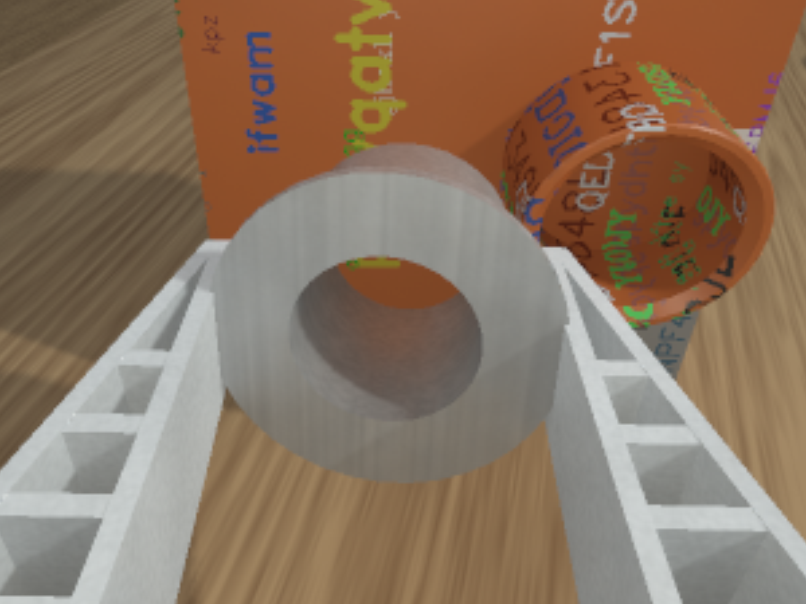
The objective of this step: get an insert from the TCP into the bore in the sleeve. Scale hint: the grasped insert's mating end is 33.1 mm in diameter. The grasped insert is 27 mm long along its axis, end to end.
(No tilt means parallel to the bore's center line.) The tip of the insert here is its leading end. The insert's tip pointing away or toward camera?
away
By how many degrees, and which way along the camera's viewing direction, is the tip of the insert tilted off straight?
11° away from the camera
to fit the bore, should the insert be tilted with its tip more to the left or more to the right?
left
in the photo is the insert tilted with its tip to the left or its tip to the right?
right
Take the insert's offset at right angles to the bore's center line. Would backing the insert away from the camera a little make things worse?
No
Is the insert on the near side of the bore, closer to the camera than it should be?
Yes
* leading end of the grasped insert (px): [405, 243]
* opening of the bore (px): [644, 236]
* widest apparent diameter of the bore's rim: 215 px
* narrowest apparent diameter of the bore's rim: 159 px
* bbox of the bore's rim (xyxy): [541, 147, 750, 313]
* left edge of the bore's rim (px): [543, 260]
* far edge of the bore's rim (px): [654, 310]
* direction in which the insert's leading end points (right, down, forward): [0.11, -0.41, 0.91]
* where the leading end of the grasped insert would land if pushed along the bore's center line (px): [405, 227]
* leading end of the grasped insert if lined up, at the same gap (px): [652, 253]
